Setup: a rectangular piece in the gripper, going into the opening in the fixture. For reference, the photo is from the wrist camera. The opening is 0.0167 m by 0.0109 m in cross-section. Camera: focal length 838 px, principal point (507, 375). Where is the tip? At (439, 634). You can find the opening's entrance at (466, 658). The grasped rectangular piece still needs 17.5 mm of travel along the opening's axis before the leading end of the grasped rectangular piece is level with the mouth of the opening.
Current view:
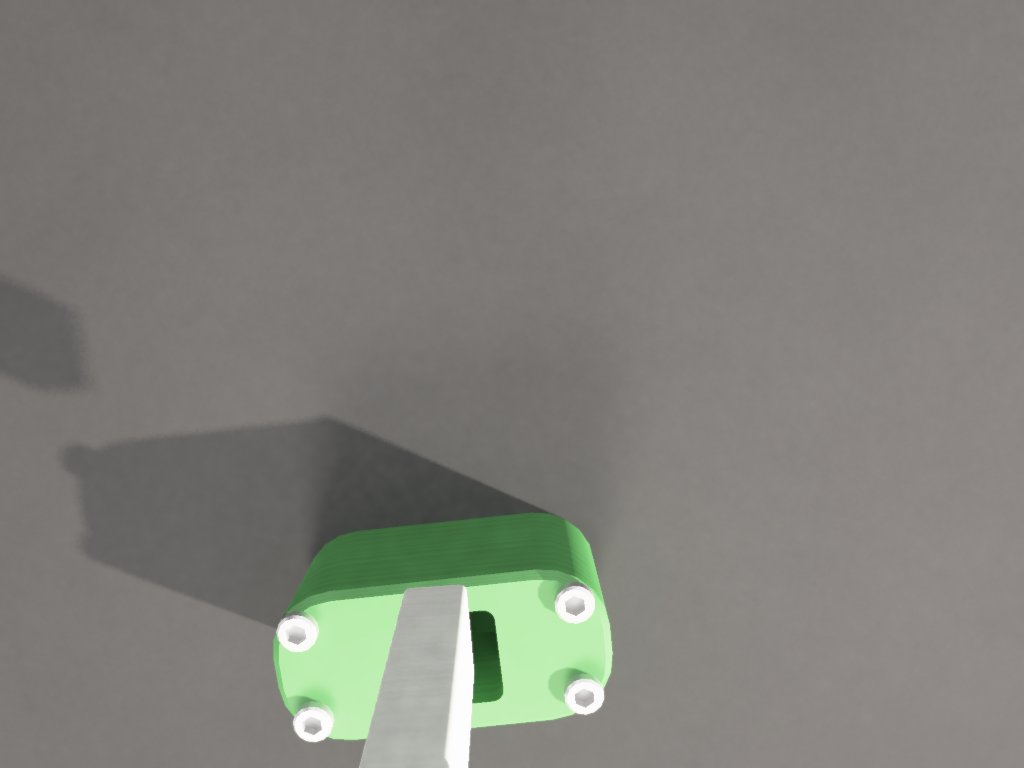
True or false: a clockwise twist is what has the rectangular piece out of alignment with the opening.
True
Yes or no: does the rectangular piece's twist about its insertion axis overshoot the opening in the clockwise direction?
Yes
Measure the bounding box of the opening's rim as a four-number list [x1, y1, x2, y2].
[427, 609, 505, 706]
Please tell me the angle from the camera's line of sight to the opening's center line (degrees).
30
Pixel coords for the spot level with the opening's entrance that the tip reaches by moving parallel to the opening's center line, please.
(447, 579)
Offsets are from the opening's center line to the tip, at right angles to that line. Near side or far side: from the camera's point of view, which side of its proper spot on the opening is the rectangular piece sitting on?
Near side
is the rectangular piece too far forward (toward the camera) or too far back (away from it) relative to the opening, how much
too far forward, 14 mm
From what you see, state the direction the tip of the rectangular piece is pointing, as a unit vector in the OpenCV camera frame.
[0.00, -0.20, 0.98]
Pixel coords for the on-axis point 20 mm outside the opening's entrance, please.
(460, 733)
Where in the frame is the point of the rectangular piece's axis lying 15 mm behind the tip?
(430, 694)
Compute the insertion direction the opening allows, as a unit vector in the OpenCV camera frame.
[0.00, -0.20, 0.98]
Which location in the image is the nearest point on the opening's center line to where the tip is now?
(461, 722)
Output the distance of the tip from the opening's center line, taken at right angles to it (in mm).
14
